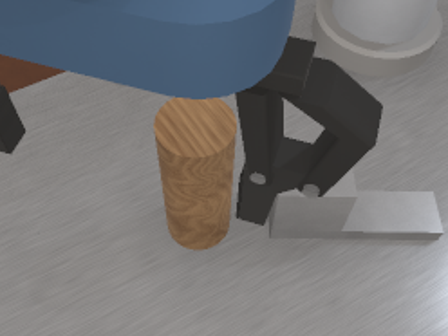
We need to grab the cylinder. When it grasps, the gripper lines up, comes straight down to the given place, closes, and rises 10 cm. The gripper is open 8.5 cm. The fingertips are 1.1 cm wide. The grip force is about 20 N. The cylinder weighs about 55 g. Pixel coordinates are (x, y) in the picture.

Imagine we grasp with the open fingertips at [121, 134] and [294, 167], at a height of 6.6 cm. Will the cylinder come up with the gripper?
Yes
